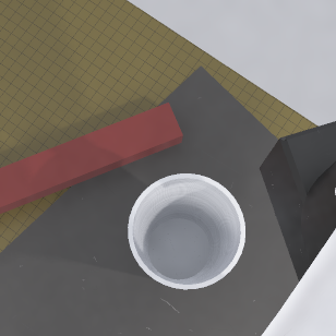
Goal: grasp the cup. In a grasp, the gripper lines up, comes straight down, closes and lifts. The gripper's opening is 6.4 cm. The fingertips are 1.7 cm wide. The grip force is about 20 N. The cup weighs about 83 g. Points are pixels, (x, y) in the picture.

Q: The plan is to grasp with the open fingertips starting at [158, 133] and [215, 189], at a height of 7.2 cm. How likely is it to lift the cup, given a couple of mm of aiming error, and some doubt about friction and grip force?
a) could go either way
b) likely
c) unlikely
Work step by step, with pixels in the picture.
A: Way in: a finger hits the cup at [219, 184].
Answer: c
